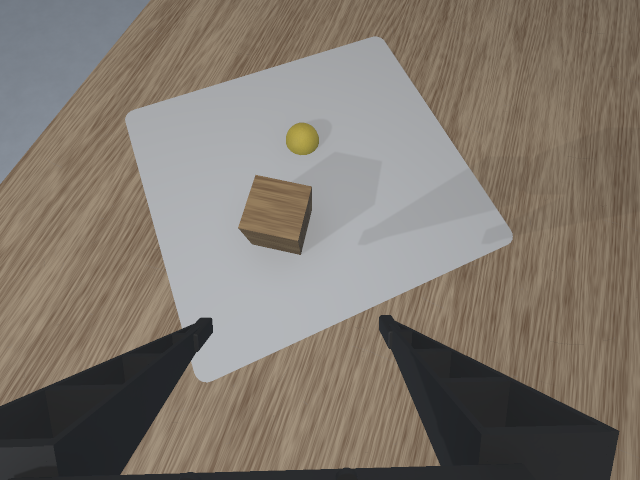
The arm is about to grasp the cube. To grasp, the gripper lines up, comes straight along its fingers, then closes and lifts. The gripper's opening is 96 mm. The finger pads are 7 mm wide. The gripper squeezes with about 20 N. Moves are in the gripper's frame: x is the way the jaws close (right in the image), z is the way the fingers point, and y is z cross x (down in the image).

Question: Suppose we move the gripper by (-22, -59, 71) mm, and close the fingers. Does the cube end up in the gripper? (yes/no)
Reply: yes
